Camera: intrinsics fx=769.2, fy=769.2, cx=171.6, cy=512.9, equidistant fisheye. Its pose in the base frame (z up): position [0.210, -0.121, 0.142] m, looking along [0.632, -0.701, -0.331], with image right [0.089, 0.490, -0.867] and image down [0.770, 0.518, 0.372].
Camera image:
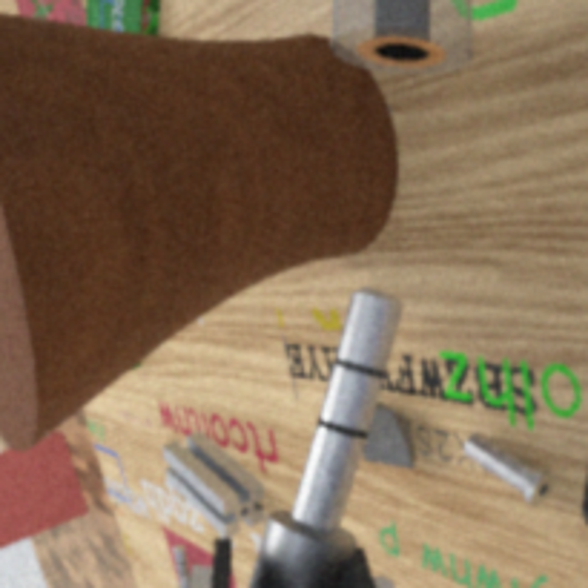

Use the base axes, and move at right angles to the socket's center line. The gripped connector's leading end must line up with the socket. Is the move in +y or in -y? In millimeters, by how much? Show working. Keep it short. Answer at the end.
Move right ≈ 1.4 mm, along [0.02, 0.71, -0.71]
Move away from the camera ≈ -0.3 mm, along [0.43, -0.64, -0.63]
y: 1.4 × 0.71 + -0.3 × -0.64 = 1.2 mm
Answer: +y, 1.2 mm
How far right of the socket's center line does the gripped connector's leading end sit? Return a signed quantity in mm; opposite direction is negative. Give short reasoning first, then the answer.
Tip at (379, 291), socket at (401, 52)
Gap along the axis ≈ 30.4 mm
Pushed straight in, it lands at (390, 52)
Its miss has a component of 11.8 px left
Scale that way ≈ 8.22 px/mm
Offset = 11.8 / 8.22 = 1.4 mm
Answer: -1.4
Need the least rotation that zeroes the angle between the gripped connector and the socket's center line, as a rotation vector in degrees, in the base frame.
[-5, 8, 5]
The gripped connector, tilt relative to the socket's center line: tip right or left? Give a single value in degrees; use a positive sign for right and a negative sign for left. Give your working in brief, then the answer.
Tip at (379, 291)
30 mm back along its center line: (313, 527)
If it were straight, that would be at (356, 534)
The difference has a component of 43.4 px left
At about 7.96 px/mm, that's 43.4 / 7.96 = 5.5 mm
Its rear end leans asin(5.5 / 30) = 11° that way, so its tip points right
Answer: 11
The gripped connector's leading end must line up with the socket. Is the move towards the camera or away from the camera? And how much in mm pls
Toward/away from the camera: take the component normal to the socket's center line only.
Towards, 0.3 mm
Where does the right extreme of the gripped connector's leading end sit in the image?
(397, 297)
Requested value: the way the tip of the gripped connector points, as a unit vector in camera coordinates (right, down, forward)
[0.24, -0.93, -0.27]
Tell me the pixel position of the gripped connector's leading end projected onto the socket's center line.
(391, 293)
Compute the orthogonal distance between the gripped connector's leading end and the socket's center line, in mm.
1.5 mm
